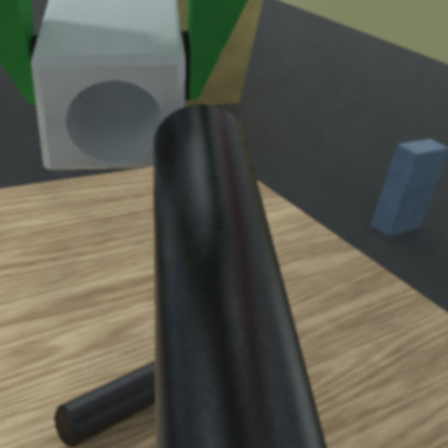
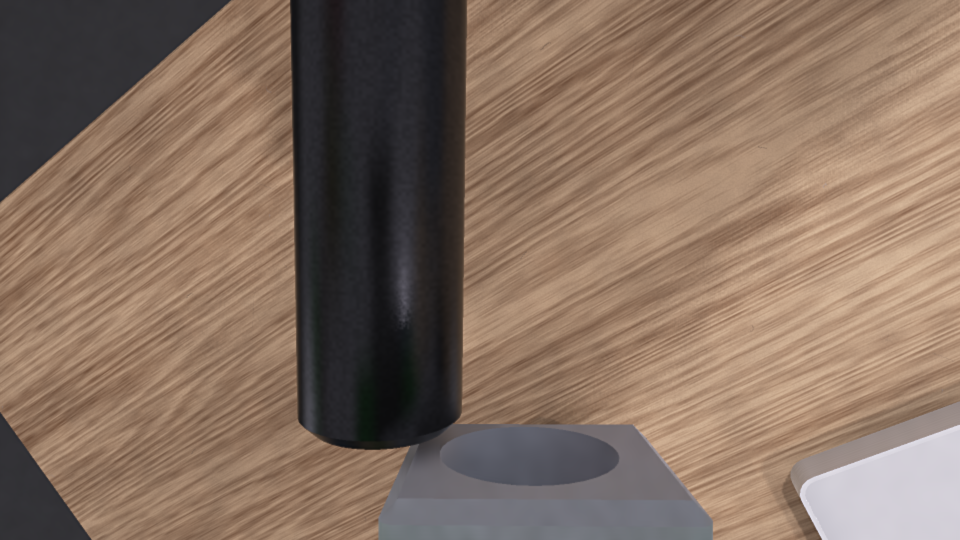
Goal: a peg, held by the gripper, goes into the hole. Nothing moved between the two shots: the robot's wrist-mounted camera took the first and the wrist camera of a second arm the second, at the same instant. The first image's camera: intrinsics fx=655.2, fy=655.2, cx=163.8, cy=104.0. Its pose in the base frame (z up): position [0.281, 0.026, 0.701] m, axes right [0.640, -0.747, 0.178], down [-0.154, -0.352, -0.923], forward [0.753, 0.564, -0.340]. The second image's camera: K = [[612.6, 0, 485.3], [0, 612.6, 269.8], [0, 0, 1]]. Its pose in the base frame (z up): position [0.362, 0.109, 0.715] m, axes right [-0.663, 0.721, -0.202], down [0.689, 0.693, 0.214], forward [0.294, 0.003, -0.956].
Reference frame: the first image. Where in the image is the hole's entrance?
(114, 122)
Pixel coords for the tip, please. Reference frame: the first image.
(199, 141)
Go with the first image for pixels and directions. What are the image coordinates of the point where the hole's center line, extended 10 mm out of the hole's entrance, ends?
(113, 144)
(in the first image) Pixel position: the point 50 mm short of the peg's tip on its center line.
(216, 269)
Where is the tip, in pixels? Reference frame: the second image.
(381, 423)
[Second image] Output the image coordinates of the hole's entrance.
(528, 452)
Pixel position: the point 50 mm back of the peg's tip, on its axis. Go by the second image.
(380, 88)
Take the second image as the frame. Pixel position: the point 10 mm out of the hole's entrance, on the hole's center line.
(528, 383)
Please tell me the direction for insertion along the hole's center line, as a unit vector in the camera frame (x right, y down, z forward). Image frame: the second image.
[0.00, 1.00, 0.03]
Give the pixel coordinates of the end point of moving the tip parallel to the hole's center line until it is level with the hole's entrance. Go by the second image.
(381, 441)
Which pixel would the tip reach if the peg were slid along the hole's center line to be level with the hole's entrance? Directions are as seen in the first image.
(198, 135)
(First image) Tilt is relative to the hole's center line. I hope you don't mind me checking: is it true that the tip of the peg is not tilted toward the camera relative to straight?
Yes
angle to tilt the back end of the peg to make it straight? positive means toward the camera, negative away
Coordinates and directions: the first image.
-5°
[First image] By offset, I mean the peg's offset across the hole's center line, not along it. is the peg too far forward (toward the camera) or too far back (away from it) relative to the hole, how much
too far back, 5.6 mm
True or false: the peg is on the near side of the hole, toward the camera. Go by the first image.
False
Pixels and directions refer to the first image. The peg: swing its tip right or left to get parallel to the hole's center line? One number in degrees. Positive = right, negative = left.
-1
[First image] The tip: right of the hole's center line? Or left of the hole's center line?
Right
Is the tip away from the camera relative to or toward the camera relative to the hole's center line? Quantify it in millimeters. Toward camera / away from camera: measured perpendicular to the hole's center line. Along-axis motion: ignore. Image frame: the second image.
Away, 6.3 mm
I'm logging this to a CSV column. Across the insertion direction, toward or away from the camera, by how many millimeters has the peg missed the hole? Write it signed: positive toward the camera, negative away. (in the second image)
-6.3
